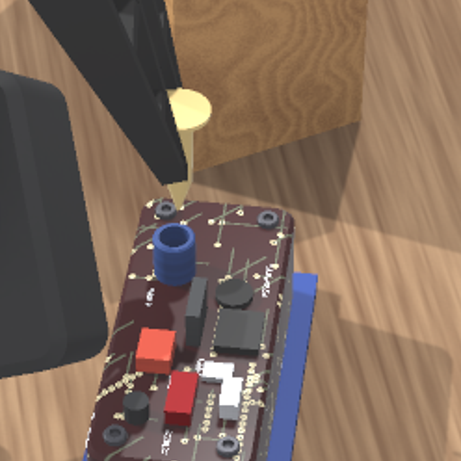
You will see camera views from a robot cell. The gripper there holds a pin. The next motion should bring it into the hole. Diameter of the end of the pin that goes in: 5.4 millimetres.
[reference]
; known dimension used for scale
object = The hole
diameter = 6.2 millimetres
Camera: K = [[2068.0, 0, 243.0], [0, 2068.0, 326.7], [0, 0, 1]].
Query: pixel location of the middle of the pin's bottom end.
(178, 209)
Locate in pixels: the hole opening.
(174, 236)
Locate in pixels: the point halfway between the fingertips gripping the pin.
(175, 149)
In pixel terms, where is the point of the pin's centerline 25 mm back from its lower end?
(180, 113)
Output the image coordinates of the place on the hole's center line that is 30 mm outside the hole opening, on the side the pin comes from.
(170, 123)
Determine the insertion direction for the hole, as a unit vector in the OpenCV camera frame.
[0.00, 0.69, 0.72]
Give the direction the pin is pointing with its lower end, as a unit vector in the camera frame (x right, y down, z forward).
[-0.04, 0.69, 0.72]
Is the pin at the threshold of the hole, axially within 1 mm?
no
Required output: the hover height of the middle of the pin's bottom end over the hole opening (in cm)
0.75 cm
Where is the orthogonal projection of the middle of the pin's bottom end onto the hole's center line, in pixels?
(173, 209)
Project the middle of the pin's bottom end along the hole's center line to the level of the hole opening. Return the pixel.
(179, 236)
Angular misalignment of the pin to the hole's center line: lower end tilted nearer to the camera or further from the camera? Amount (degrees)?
0 degrees
